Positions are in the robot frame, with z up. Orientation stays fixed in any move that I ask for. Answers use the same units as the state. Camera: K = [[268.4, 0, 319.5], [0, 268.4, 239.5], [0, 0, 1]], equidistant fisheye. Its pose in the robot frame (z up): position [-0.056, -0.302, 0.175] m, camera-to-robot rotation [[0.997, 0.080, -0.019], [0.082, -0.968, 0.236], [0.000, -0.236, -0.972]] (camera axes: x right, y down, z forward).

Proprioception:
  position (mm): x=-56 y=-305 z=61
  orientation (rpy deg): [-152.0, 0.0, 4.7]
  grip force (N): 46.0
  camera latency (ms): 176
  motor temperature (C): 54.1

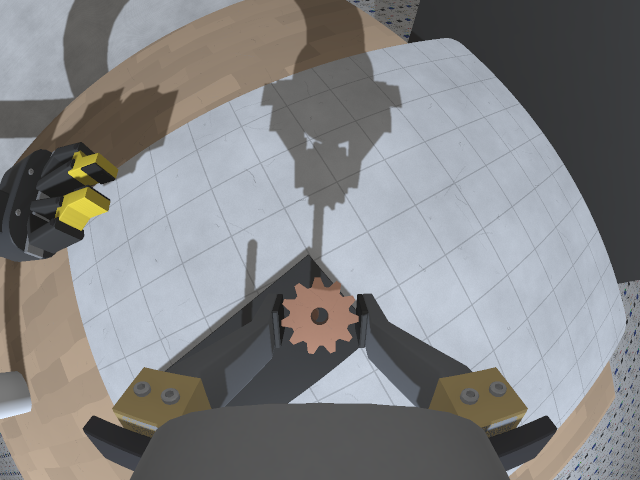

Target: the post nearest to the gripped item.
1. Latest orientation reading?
[-152.0, 0.0, 4.7]

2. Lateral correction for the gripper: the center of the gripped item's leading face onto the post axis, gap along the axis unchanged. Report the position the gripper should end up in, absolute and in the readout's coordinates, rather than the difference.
x=-60 y=-305 z=61
